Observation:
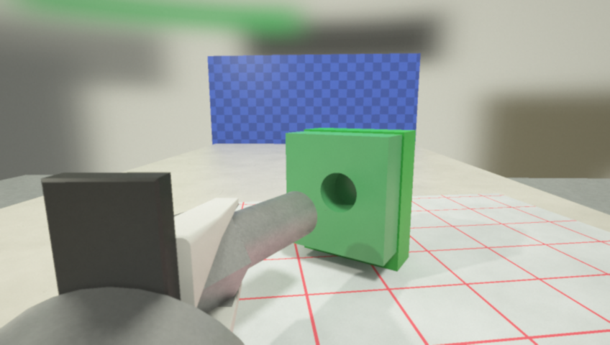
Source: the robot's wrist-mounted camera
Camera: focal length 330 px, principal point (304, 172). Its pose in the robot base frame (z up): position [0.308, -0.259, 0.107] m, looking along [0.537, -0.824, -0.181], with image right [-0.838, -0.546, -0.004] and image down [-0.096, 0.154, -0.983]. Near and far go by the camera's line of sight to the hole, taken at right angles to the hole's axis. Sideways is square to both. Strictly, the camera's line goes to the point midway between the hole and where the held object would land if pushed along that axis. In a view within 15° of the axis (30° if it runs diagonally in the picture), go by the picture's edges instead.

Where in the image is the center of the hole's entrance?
(338, 192)
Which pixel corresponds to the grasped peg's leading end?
(299, 212)
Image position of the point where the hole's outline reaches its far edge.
(322, 199)
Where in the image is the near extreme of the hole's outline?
(354, 185)
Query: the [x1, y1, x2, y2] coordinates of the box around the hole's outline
[320, 172, 356, 212]
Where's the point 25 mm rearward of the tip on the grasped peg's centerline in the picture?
(271, 225)
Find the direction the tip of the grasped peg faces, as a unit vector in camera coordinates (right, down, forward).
[0.54, -0.15, 0.82]
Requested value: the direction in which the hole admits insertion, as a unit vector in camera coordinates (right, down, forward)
[0.55, -0.15, 0.82]
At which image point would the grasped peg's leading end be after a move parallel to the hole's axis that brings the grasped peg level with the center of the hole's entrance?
(329, 198)
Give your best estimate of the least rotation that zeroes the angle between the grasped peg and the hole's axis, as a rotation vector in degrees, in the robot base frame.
[0, 0, 0]
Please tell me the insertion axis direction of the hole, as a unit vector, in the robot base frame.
[0.00, -1.00, 0.00]
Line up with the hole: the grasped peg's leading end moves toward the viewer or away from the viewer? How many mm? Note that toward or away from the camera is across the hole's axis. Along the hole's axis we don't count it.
7.5 mm toward
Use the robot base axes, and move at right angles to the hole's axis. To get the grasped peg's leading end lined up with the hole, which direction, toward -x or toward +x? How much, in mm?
5.8 mm -x
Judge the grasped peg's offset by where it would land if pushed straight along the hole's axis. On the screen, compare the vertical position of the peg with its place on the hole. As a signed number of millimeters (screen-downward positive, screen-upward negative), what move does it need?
-1.5 mm
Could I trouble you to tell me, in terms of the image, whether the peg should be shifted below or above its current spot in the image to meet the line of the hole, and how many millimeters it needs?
Above, 1.5 mm
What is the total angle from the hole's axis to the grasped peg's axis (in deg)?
0
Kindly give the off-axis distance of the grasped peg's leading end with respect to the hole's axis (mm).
7.6
